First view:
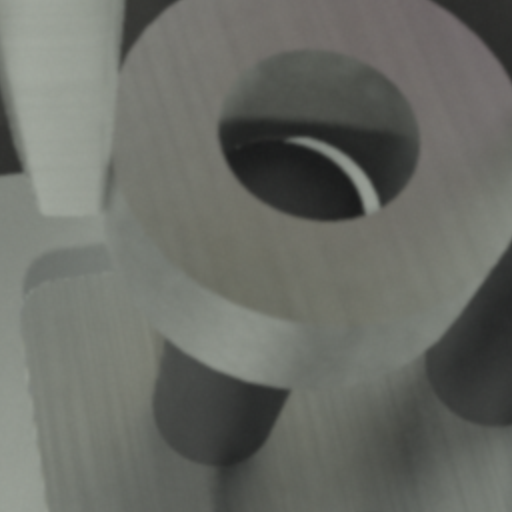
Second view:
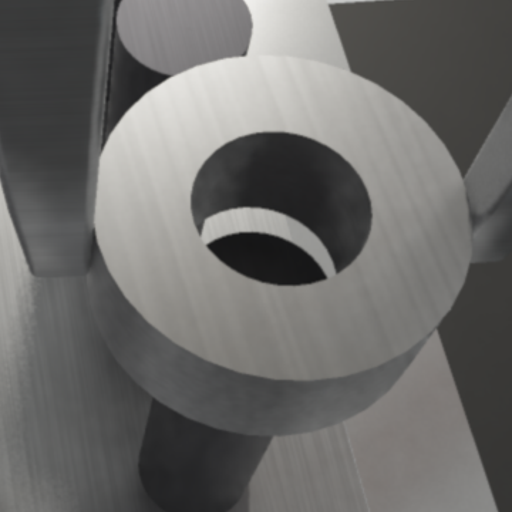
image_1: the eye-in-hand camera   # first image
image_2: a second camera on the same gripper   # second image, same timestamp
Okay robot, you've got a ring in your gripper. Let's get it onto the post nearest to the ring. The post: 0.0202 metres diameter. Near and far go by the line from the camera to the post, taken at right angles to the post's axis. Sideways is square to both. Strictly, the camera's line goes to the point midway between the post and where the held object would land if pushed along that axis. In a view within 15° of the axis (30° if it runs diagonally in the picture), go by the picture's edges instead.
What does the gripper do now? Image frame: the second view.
Move the ring 1.1 mm to the right and 1.2 mm nearer to the camera. Then push it straight on.
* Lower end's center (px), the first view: x=290, y=212
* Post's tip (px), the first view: x=280, y=213
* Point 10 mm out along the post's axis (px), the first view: x=294, y=171
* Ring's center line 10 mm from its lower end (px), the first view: x=305, y=169
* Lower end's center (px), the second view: x=255, y=277
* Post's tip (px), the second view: x=256, y=298
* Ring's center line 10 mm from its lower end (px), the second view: x=269, y=238
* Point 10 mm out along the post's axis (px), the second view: x=270, y=262
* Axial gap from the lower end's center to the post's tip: 3.1 mm
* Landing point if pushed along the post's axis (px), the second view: x=251, y=288
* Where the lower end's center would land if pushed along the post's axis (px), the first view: x=285, y=224
